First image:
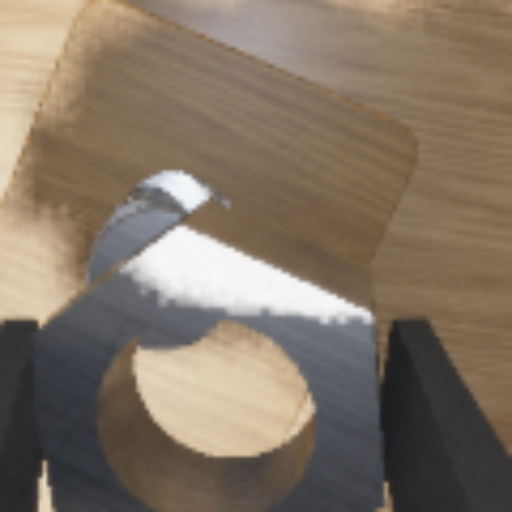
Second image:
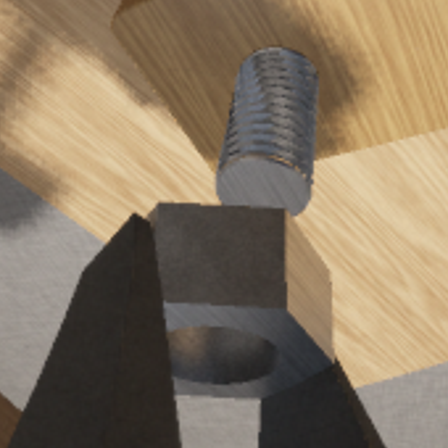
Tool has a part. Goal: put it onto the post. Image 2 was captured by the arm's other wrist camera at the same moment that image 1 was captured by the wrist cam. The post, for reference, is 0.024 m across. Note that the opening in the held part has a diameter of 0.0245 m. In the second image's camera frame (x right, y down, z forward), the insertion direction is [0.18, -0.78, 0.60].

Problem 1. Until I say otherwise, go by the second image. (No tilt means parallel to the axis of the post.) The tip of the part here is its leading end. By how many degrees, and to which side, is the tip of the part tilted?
6.1° to the left

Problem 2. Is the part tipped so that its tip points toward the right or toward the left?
Its tip points toward the left.

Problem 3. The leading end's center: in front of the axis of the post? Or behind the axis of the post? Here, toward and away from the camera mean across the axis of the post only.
In front

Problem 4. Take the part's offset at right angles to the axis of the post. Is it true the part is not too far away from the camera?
Yes
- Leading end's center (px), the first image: (228, 368)
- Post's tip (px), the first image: (159, 280)
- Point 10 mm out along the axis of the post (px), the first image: (154, 295)
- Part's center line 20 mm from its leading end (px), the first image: (204, 423)
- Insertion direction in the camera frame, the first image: [0.06, -0.22, 0.97]
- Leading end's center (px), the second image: (219, 264)
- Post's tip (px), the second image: (262, 193)
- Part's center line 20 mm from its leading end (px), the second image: (214, 355)
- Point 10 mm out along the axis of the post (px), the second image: (257, 225)
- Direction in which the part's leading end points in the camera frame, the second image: [0.08, -0.83, 0.56]
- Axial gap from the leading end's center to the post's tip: 30.4 mm
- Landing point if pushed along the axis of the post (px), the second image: (239, 158)
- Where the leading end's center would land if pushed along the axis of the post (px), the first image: (230, 311)

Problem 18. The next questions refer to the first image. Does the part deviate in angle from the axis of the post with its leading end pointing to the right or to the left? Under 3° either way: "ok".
Right

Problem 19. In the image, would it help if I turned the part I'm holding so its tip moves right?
No
